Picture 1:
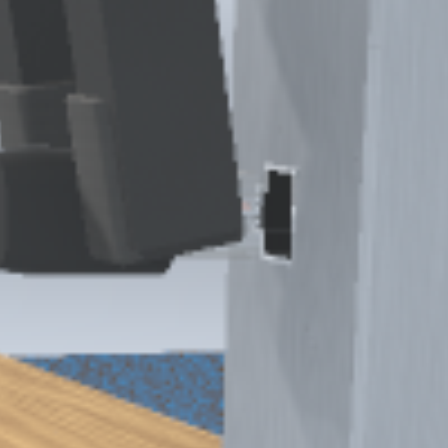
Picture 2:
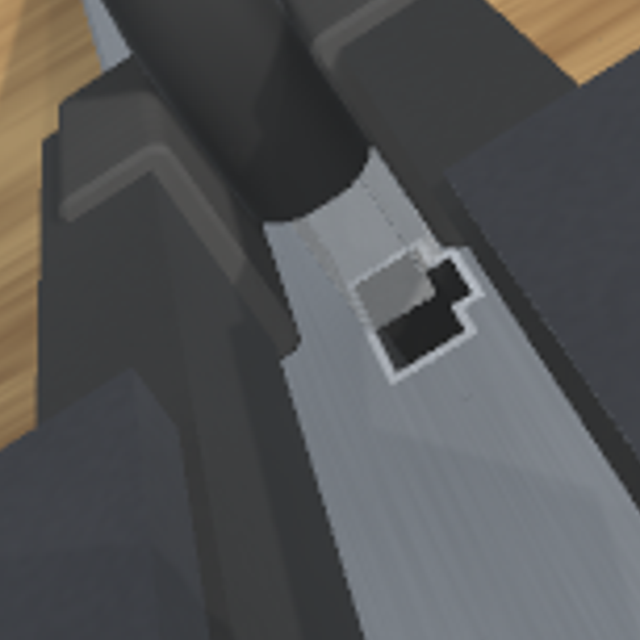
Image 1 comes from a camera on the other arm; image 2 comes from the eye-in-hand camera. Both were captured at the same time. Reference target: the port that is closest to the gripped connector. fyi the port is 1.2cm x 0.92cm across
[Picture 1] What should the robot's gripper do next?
It's lined up and straight, so slide it straight in.
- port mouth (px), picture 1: (278, 214)
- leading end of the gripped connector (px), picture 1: (251, 214)
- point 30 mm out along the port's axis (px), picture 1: (89, 211)
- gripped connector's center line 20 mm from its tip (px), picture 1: (124, 212)
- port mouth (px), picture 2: (406, 308)
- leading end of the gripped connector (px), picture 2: (382, 273)
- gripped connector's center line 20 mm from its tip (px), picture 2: (269, 111)
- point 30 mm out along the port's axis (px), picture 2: (234, 67)
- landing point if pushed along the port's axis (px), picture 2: (406, 308)
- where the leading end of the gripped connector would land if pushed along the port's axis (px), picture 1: (278, 214)
